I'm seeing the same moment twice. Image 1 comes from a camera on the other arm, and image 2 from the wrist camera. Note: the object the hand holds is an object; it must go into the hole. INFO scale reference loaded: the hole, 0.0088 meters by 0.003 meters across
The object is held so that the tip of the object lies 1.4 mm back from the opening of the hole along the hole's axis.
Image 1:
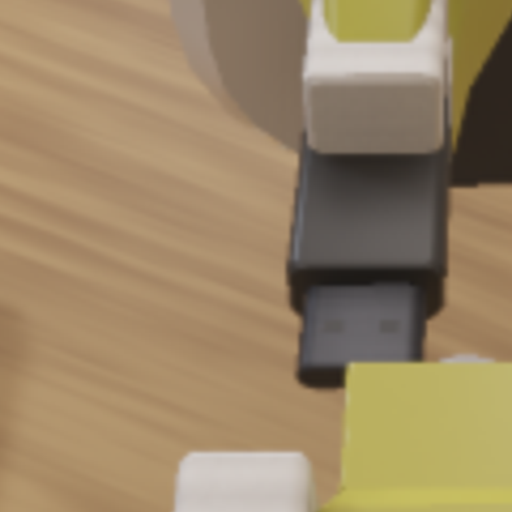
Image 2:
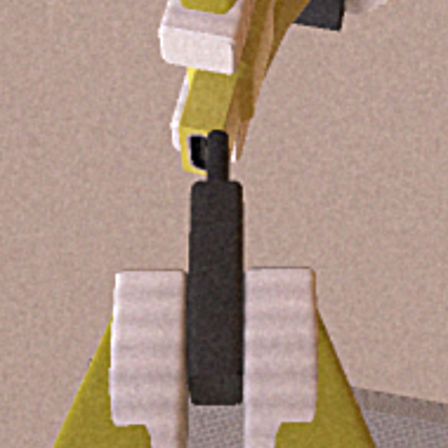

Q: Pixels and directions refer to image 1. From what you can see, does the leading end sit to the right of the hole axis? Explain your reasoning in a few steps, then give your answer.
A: Leading end at [359, 379], hole at [440, 382]
Gap along the axis ≈ 1.4 mm
Pushed straight in, it lands at [358, 400]
Its miss has a component of 81.3 px left
Scale that way ≈ 15.76 px/mm
Offset = 81.3 / 15.76 = 5.2 mm
Final answer: No
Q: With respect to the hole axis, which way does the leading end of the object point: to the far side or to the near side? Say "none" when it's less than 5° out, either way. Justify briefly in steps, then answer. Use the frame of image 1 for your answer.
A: Leading end at [359, 379]
10 mm back along its center line: [368, 259]
If it were straight, that would be at [366, 240]
The difference has a component of 15.9 px to the far side
At about 7.09 px/mm, that's 15.9 / 7.09 = 2.2 mm
Its tail end leans asin(2.2 / 10) = 13° that way, so its leading end points to the near side
Final answer: Near side
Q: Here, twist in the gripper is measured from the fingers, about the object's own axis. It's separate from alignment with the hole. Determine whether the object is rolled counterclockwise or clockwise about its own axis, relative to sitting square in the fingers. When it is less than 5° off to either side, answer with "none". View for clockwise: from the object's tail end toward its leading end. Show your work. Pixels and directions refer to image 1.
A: Across its leading end, its midline runs from [295, 379] to [422, 379]
Square in the fingers, that would run from [295, 379] to [422, 379]
So it's rolled about 0°
Final answer: none
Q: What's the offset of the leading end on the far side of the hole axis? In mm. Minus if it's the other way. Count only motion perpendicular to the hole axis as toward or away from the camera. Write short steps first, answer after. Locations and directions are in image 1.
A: Image 1: leading end at [359, 379], hole at [440, 382]
Image 2: leading end at [218, 145], hole at [202, 153]
Let g be the gap along the axis, d the offset away from image 1's camera, and s the offset to the right in image 1
s ≈ -5.2 mm
In image 1 it looks 0.1 mm out along the axis: 0.91 g - 0.42 d - 0.01 s = 0.1
In image 2 it looks 1.6 mm across the axis (right is positive): 0.97 d + 0.23 s = 1.6
Solving: g = 1.4 mm, d = 2.9 mm
Final answer: 2.9
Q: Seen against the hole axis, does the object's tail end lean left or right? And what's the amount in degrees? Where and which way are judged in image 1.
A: 1° right
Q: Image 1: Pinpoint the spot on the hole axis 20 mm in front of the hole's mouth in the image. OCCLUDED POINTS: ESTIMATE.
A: [447, 111]
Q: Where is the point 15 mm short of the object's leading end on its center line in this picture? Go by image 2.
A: [217, 267]
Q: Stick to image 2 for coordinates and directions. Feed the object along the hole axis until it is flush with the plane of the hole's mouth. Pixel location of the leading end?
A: [221, 135]
